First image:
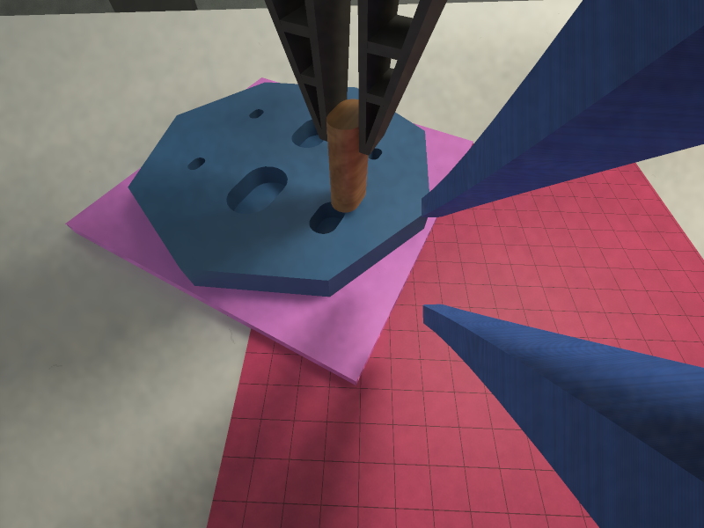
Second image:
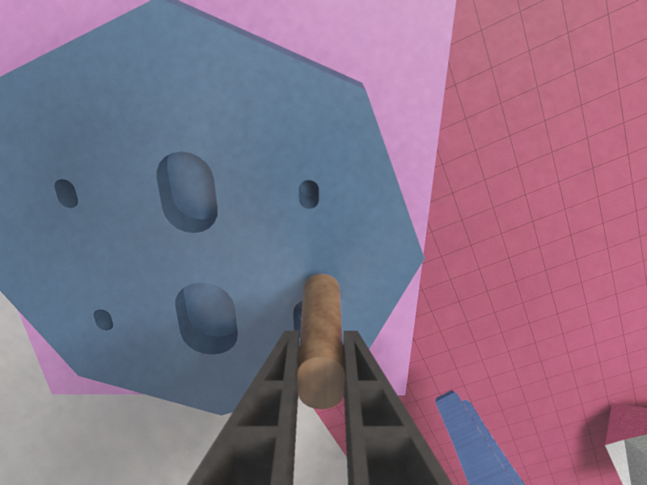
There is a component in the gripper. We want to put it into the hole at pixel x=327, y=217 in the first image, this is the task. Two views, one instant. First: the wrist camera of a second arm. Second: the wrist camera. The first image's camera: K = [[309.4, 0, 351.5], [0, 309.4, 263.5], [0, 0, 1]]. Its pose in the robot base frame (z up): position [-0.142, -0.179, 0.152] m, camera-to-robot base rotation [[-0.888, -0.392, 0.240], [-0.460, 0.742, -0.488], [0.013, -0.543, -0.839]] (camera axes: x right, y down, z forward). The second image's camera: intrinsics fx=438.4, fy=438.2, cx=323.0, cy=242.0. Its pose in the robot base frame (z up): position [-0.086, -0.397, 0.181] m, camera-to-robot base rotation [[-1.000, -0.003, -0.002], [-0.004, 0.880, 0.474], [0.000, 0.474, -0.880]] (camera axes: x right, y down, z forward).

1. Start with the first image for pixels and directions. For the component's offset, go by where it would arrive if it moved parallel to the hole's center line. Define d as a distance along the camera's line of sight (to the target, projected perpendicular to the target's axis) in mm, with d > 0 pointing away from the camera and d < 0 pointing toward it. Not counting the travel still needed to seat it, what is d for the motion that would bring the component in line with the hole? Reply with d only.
-10.9
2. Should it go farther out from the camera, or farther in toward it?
Farther in toward the camera, 10.9 mm.
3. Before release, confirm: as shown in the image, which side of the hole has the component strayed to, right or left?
Right
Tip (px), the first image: [348, 197]
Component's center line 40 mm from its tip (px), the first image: [349, 131]
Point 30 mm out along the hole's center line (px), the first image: [324, 173]
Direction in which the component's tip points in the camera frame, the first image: [-0.01, 0.54, 0.84]
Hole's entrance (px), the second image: [310, 320]
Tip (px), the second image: [321, 297]
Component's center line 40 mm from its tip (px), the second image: [321, 365]
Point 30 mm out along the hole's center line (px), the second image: [308, 369]
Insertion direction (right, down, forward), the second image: [0.00, -0.47, 0.88]
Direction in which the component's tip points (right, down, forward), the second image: [0.00, -0.47, 0.88]
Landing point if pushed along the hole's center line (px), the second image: [321, 292]
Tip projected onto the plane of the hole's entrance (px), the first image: [348, 202]
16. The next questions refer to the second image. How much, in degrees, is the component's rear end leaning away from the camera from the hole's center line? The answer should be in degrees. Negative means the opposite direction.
0.0
